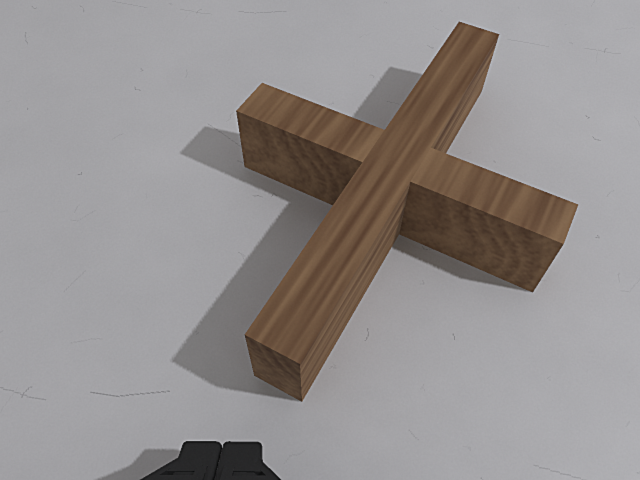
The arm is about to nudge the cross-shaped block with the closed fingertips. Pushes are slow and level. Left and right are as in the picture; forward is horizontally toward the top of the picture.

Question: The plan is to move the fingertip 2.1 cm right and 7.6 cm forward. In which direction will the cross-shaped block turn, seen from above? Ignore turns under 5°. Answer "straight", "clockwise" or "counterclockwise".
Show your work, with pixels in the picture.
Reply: The push goes from [223, 464] to [309, 224].
In the picture, it goes mostly up.
The center of mass is at [392, 183]. Projected to the push's height, it's at [390, 191].
The push's line passes left of the center of mass.
Pushing up, left of the center of mass, turns it clockwise.
Answer: clockwise

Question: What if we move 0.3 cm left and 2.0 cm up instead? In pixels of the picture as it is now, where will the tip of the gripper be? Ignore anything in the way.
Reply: [197, 442]
